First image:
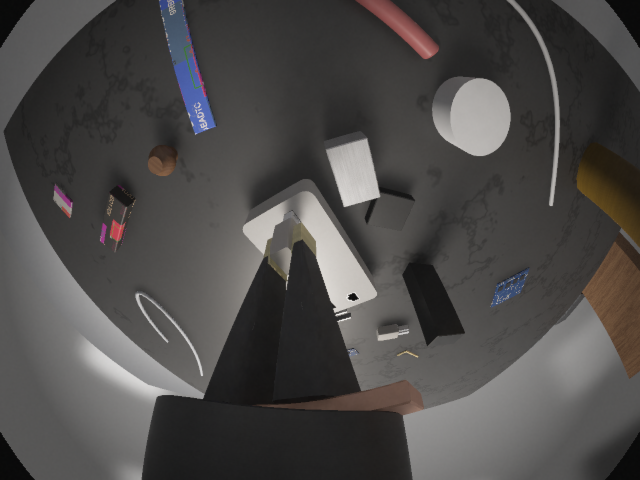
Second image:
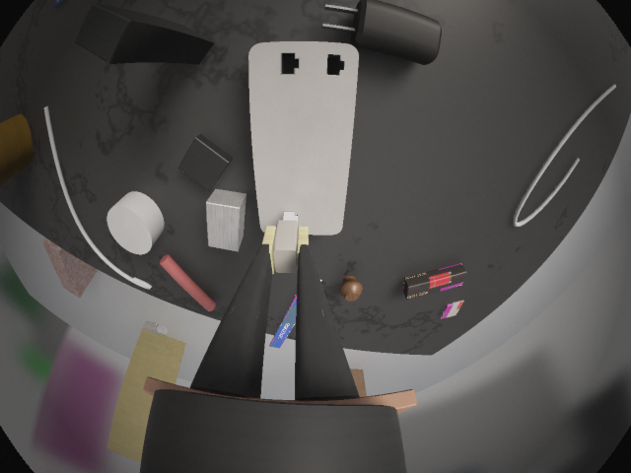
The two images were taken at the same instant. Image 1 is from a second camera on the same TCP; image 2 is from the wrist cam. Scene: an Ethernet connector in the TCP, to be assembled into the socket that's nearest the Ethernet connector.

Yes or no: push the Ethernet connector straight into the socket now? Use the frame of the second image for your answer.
Yes. It's lined up and straight, so slide it straight in.
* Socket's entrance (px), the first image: (293, 218)
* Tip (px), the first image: (293, 218)
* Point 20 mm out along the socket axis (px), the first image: (291, 236)
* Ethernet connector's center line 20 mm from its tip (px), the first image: (290, 236)
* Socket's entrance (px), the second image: (289, 218)
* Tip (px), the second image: (289, 218)
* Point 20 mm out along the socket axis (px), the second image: (287, 236)
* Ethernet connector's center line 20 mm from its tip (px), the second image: (287, 236)
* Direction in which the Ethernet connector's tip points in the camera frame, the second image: [-0.04, -0.62, 0.78]
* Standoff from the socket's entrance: 0.2 mm
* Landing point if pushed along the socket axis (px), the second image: (289, 218)
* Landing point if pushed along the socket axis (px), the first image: (293, 218)
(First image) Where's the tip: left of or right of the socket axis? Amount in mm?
0.1 mm left
